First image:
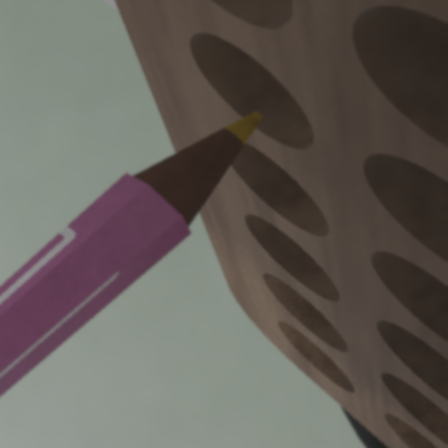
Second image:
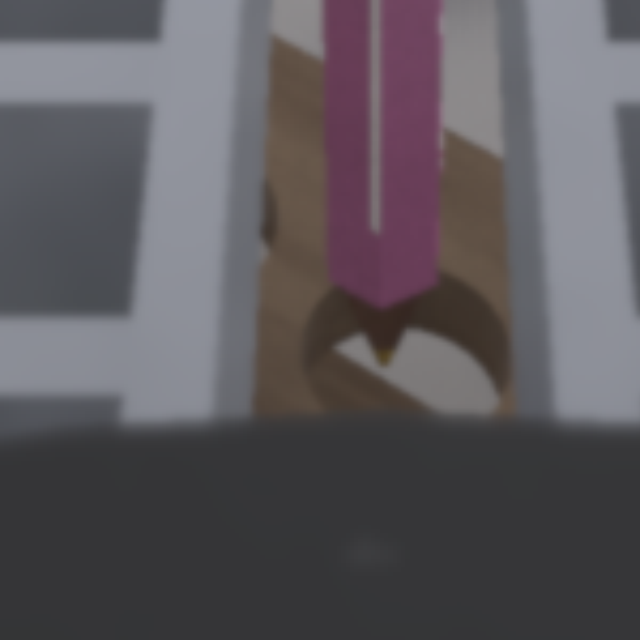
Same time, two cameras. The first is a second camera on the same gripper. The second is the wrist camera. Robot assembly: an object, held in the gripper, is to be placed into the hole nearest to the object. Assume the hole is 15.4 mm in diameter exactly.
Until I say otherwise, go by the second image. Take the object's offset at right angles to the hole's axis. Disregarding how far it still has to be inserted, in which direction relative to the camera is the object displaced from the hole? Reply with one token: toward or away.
toward

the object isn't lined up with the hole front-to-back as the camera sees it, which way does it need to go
back, away from the camera

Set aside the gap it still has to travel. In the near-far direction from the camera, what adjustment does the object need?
Move it farther from the camera.

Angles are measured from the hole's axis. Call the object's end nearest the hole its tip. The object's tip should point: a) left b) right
a

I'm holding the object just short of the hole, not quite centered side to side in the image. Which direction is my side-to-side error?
Leftward.
